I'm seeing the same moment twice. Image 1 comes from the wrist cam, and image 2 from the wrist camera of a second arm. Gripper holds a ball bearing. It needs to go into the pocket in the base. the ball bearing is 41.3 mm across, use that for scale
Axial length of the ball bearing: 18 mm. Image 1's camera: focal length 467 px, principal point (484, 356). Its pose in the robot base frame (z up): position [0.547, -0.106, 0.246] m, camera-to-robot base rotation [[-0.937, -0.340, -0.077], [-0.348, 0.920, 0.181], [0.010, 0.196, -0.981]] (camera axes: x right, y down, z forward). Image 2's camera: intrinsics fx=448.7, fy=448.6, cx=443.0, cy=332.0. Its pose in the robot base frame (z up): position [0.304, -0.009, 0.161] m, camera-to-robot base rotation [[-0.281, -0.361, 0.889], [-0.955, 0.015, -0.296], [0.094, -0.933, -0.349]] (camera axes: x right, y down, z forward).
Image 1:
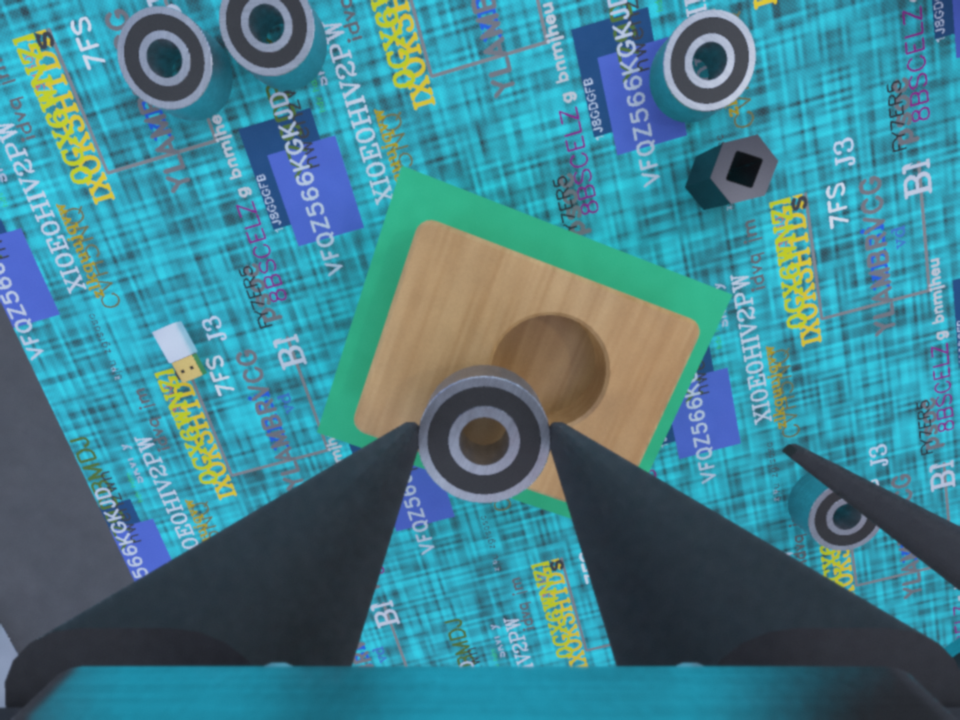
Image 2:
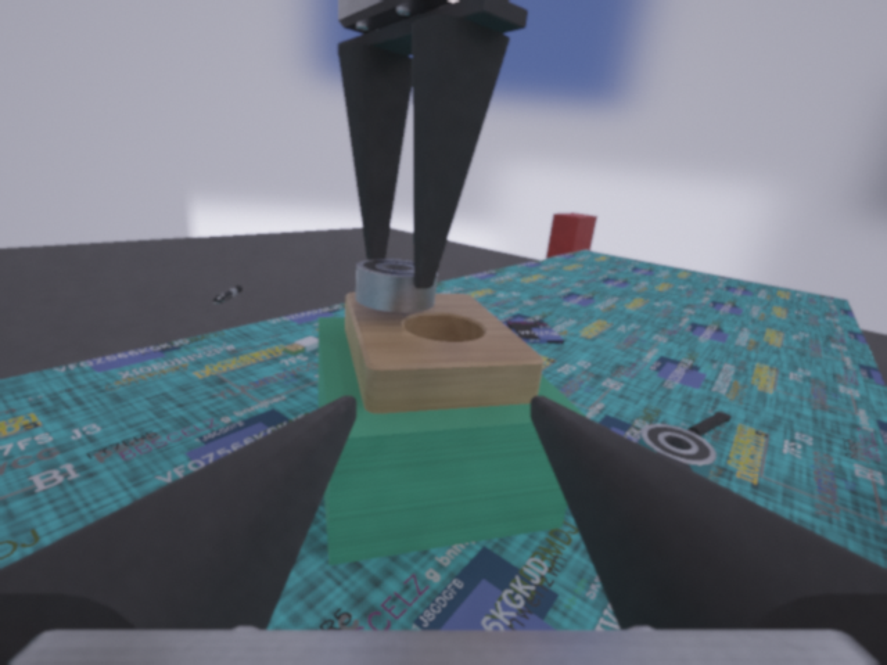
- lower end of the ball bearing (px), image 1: (484, 423)
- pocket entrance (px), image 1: (548, 373)
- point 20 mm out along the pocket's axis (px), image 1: (558, 388)
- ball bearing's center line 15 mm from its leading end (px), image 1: (484, 438)
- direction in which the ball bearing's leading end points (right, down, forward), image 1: [0.00, -0.18, 0.98]
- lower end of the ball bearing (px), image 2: (395, 300)
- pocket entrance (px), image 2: (444, 325)
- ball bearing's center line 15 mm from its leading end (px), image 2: (397, 272)
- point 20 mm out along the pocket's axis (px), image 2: (448, 288)
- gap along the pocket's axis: 8.5 mm
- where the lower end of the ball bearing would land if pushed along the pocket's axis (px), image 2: (394, 315)
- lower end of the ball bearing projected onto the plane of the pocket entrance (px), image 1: (483, 415)

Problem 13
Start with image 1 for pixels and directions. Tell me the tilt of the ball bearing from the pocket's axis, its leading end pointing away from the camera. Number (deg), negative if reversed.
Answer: 1.2

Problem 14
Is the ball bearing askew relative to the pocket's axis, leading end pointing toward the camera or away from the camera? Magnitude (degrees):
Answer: away, 1.2°

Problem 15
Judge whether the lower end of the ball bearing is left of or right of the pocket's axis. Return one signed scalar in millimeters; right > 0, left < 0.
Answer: -26.6

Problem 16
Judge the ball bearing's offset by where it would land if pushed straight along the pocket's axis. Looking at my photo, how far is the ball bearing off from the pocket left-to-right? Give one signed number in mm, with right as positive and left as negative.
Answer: -26.6 mm

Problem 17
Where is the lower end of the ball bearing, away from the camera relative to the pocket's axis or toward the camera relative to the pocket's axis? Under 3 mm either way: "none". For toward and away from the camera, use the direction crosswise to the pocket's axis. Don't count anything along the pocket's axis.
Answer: away

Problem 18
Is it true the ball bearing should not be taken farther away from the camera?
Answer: Yes
